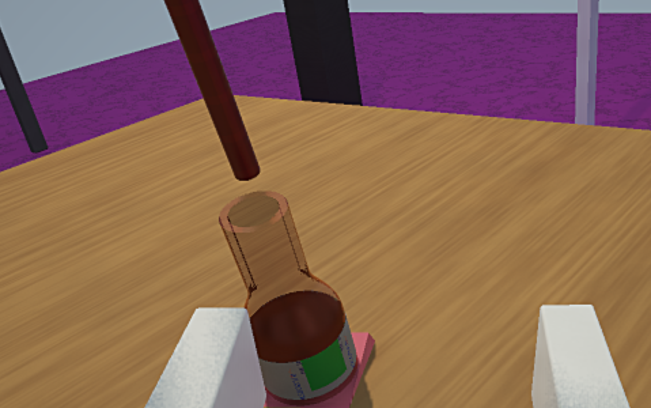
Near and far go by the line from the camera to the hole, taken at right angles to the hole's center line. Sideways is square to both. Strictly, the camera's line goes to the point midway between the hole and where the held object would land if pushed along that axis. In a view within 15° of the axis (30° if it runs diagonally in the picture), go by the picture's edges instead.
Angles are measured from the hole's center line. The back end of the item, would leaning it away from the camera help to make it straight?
Yes

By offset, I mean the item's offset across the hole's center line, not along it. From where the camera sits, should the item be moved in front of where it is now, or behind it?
in front

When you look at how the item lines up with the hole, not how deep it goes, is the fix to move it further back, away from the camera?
No

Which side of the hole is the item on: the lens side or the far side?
the far side
